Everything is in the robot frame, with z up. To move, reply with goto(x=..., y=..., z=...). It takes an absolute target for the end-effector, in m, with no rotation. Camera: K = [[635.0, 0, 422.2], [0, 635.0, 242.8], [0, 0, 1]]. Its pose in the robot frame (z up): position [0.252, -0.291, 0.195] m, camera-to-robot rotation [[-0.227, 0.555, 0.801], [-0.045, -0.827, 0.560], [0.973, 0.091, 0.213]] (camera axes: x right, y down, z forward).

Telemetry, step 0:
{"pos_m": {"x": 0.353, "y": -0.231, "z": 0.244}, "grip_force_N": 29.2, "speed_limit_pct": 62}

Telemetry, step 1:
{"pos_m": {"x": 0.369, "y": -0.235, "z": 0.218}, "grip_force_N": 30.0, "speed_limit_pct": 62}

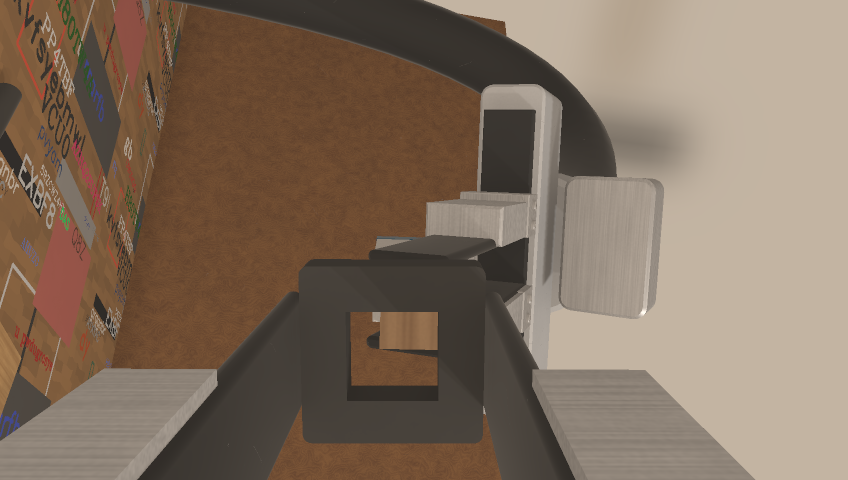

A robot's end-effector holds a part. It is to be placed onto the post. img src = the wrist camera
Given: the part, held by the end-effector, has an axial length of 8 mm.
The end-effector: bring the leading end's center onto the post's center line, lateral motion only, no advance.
goto(x=0.368, y=-0.235, z=0.222)
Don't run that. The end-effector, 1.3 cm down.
goto(x=0.369, y=-0.235, z=0.205)
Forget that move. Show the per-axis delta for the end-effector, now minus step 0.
{"x": 0.016, "y": -0.004, "z": -0.026}
